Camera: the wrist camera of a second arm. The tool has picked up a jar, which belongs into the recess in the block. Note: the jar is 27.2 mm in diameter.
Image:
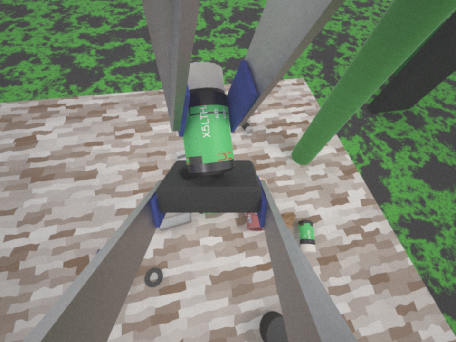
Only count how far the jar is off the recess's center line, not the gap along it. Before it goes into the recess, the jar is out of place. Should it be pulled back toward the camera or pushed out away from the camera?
Pushed out

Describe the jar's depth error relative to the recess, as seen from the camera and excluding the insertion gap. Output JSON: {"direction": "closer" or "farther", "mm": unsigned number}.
{"direction": "closer", "mm": 16.4}

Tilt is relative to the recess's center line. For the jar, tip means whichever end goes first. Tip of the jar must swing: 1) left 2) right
1

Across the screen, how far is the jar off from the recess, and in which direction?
5.8 mm to the right

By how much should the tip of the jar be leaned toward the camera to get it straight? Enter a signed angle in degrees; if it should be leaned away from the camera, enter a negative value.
-17°

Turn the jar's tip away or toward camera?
away
